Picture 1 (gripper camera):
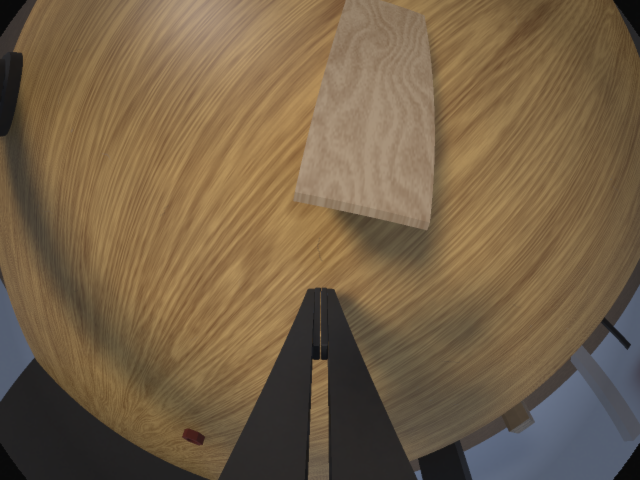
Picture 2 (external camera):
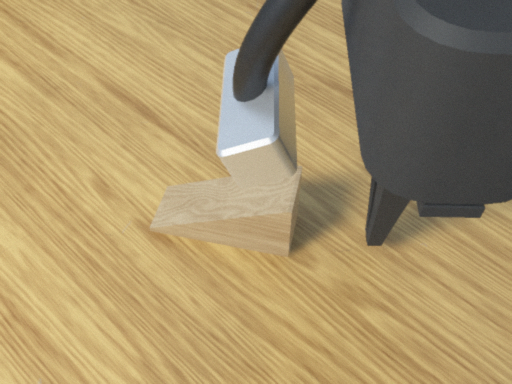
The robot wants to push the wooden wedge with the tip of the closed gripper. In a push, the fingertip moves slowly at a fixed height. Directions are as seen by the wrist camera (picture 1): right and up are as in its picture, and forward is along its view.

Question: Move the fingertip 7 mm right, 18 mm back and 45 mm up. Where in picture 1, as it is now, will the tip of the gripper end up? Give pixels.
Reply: (342, 174)

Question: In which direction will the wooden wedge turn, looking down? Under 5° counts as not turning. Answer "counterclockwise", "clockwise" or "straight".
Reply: straight

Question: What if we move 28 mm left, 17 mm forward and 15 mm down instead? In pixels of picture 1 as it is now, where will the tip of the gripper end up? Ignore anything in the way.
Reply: (265, 314)

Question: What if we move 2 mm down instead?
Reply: (320, 298)
